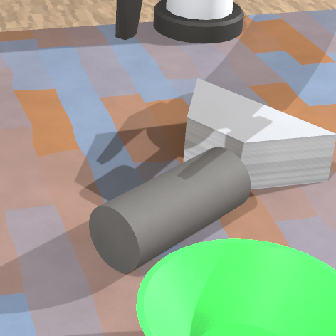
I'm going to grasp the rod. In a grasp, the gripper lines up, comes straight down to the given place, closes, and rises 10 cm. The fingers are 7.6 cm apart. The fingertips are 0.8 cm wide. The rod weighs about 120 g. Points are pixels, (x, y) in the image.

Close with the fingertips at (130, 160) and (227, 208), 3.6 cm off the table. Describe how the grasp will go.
It slips out of the fingers as they lift.
